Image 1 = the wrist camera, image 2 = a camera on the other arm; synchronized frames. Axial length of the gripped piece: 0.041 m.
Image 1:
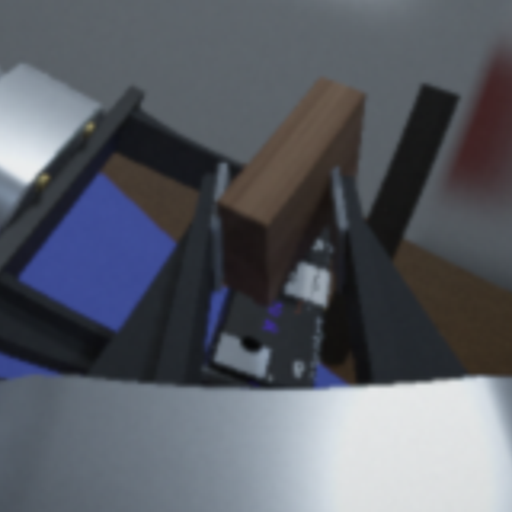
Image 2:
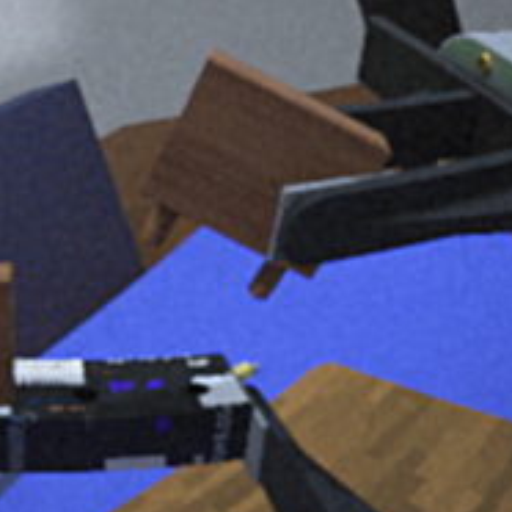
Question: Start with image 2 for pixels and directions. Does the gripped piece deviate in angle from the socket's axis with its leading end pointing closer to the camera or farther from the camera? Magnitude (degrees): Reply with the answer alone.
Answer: 12° farther
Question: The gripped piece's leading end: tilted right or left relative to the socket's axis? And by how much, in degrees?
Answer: 24° left
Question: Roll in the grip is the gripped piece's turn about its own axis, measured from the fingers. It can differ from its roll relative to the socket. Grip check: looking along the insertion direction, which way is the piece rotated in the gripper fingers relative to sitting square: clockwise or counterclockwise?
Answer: Clockwise
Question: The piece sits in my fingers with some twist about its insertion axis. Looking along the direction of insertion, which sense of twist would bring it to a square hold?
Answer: Counterclockwise
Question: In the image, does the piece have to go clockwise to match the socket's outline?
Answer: No.
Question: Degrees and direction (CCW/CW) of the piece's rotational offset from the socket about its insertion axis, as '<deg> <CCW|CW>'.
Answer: 19 CW
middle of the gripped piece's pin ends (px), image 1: (293, 257)
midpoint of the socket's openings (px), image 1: (259, 313)
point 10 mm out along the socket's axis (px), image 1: (273, 288)
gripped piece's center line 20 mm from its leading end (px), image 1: (294, 207)
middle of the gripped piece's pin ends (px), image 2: (204, 267)
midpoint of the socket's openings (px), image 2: (142, 392)
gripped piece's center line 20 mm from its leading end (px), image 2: (251, 189)
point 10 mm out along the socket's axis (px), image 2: (144, 354)
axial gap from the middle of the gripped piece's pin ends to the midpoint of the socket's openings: 30 mm
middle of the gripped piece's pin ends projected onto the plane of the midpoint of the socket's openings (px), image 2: (194, 391)
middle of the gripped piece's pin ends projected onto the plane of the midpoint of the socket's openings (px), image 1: (248, 341)
